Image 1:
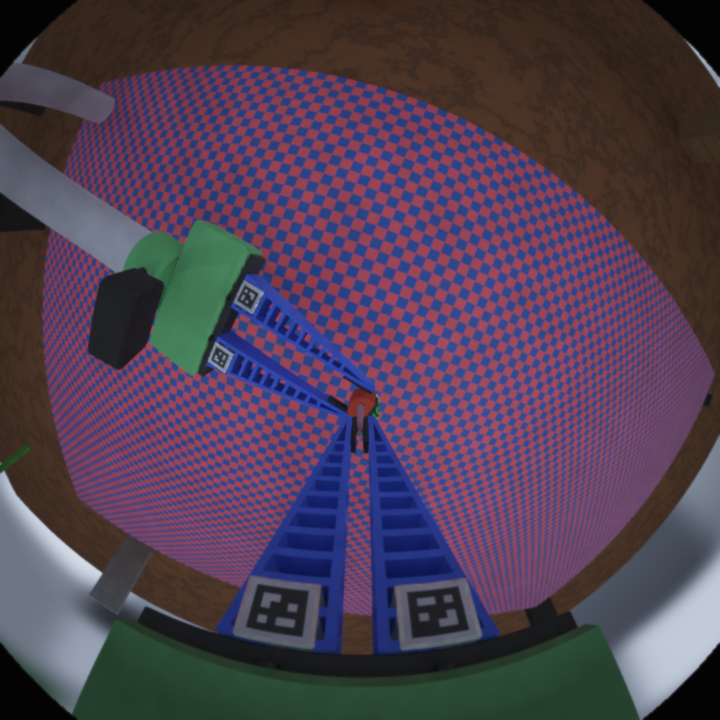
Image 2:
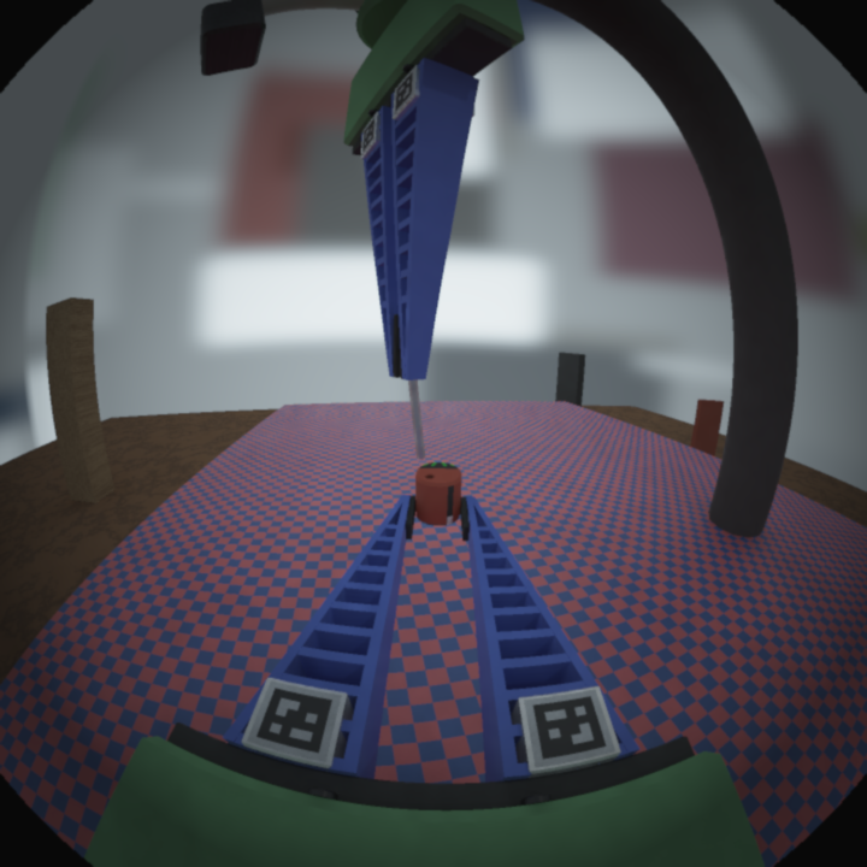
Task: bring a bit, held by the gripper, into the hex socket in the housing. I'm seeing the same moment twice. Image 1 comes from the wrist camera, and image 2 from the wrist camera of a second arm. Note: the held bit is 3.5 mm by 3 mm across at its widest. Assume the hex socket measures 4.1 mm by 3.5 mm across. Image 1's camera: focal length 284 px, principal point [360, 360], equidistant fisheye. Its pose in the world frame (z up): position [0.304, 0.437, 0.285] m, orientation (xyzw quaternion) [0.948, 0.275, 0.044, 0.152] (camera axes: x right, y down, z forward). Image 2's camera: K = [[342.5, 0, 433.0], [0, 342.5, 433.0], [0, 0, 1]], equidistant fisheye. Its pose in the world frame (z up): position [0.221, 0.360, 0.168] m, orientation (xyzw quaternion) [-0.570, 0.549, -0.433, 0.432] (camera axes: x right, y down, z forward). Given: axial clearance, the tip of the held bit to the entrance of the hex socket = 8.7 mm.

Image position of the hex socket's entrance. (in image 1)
[360, 405]
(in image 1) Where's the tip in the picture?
[360, 405]
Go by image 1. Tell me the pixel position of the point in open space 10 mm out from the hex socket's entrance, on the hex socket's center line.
[359, 411]
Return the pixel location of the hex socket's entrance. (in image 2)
[429, 476]
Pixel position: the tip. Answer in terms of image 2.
[421, 458]
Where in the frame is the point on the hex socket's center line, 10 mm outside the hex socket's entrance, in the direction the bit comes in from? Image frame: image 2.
[429, 453]
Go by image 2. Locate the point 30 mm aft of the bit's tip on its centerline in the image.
[413, 383]
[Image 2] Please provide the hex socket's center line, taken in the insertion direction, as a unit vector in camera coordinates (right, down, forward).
[-0.01, 0.94, 0.34]
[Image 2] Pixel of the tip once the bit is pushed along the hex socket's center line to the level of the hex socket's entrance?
[421, 477]
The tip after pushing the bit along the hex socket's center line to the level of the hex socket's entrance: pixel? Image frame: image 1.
[361, 400]
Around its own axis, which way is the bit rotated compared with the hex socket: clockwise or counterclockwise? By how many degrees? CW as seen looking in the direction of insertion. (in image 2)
Unclear from this view: probably between 6 degrees clockwise and 39 degrees counterclockwise. A closer look or another angle would help.
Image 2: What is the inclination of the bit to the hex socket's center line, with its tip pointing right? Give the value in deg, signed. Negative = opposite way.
6
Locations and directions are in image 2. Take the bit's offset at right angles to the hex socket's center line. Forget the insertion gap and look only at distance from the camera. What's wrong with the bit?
Too close to the camera.
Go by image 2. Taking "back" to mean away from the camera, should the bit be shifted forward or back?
back
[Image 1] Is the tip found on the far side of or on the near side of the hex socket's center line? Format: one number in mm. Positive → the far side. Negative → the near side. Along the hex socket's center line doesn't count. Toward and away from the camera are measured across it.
-3.7
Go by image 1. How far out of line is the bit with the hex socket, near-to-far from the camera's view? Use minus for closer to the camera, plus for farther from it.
-3.7 mm
